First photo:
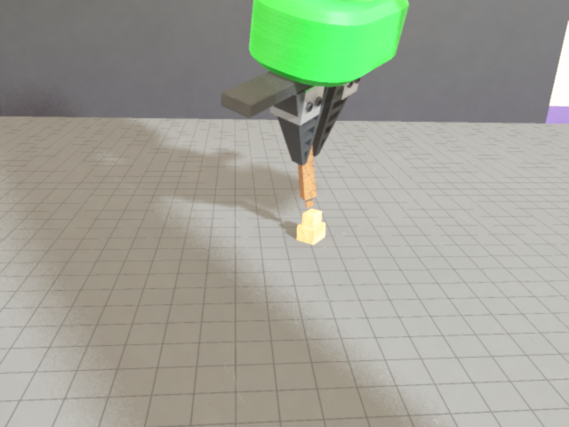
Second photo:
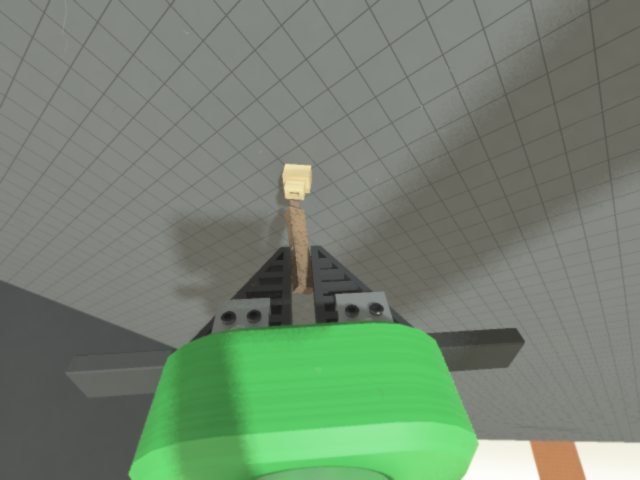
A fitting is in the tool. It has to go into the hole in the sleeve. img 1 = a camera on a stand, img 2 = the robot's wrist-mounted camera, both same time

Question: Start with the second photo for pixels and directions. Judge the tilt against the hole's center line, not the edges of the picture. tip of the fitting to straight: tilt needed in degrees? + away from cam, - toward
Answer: -3°
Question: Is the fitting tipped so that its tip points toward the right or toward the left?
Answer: Its tip points toward the left.
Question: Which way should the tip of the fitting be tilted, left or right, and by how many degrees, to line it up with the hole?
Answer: Right, 14 degrees
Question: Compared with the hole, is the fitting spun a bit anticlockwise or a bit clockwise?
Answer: clockwise
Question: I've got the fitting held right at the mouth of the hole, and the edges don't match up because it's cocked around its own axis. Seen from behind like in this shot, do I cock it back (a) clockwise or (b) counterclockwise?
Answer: b
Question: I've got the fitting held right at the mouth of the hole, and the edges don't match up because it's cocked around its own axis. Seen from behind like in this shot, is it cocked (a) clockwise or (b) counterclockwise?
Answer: a
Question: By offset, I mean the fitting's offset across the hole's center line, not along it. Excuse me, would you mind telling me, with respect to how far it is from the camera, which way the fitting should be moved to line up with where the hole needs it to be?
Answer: Nearer the camera
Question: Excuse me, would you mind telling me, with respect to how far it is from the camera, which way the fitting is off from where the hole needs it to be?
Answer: Too far from the camera
